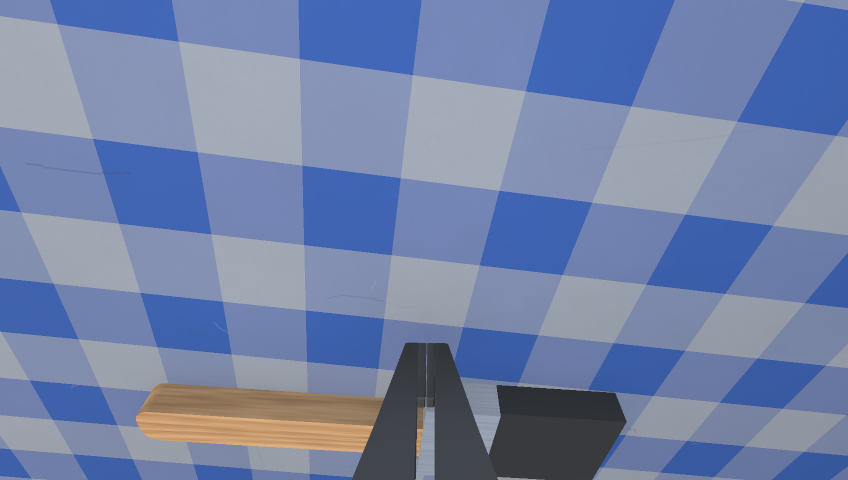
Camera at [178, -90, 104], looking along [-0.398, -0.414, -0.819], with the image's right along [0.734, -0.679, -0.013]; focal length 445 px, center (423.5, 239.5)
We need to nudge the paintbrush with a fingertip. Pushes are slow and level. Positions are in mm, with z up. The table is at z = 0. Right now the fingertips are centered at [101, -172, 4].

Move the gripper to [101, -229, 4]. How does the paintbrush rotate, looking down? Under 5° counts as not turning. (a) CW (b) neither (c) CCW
a

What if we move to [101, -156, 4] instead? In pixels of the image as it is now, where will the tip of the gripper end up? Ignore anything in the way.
[391, 320]

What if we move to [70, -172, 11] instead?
[360, 401]

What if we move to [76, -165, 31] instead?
[347, 442]
